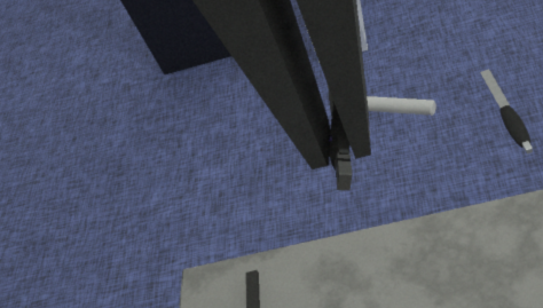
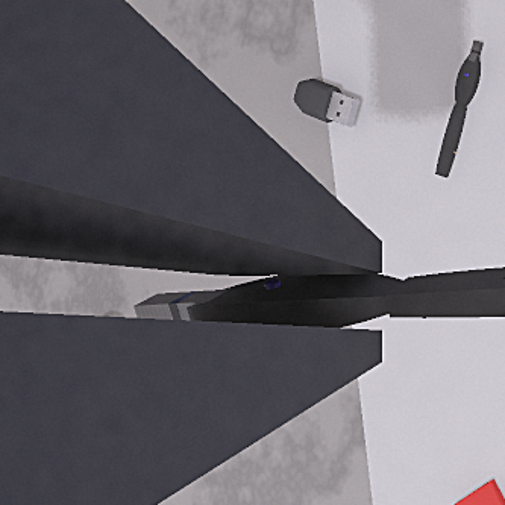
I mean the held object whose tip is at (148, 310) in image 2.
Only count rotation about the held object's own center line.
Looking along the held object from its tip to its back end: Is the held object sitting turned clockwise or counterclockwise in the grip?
Clockwise
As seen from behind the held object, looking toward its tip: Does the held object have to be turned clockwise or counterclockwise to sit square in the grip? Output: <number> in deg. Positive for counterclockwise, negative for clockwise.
-22.3
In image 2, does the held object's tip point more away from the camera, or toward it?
Away
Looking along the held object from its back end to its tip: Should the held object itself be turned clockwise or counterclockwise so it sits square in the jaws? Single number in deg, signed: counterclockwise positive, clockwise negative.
-22.3
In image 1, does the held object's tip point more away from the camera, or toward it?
Toward
